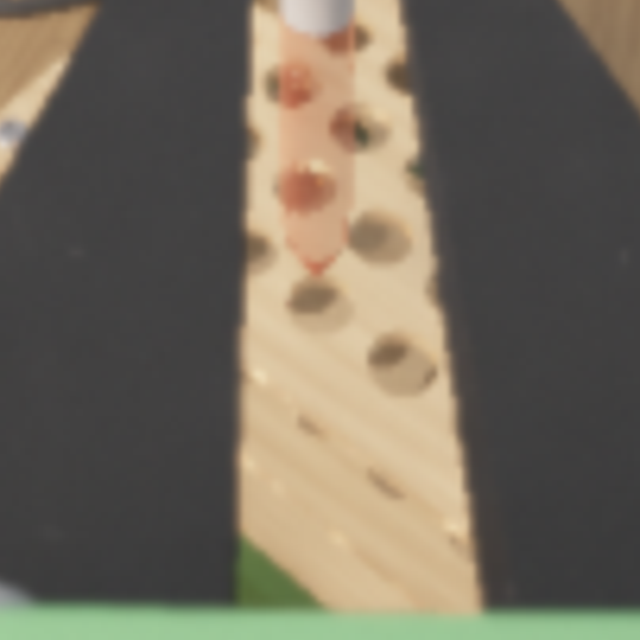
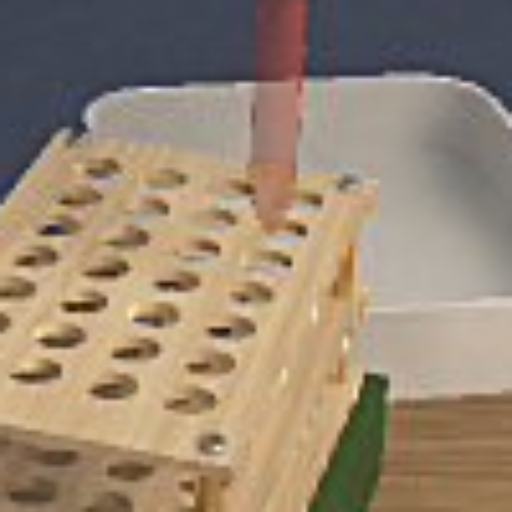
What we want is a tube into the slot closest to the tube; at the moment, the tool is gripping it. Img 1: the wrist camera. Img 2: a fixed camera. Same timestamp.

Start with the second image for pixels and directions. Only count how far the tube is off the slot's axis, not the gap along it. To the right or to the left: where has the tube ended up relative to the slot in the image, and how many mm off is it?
To the right, 3.4 mm
